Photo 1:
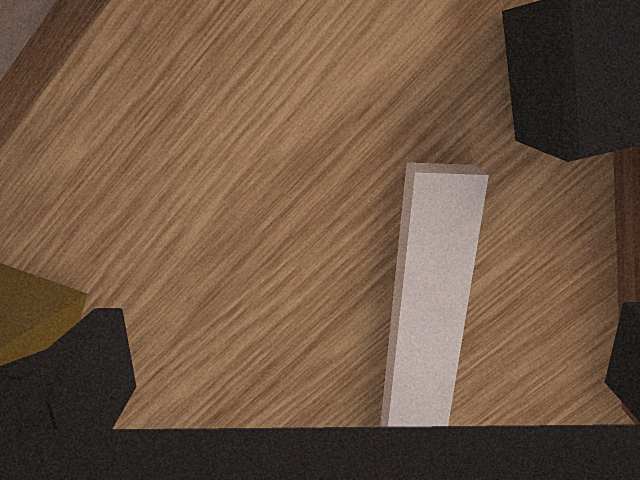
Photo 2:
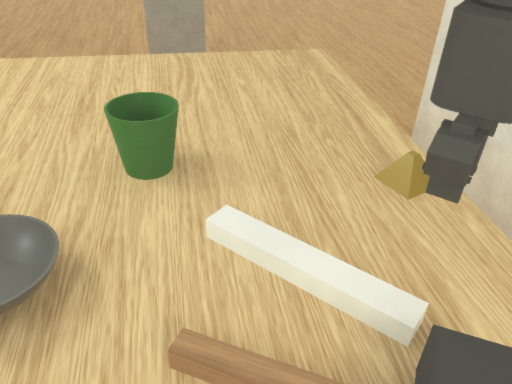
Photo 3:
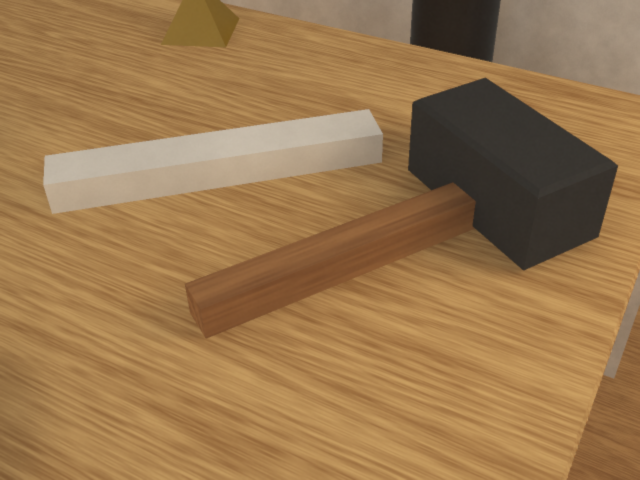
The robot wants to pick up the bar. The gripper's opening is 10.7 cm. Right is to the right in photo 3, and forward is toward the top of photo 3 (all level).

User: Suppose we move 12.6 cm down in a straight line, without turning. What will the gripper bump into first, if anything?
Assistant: The bar
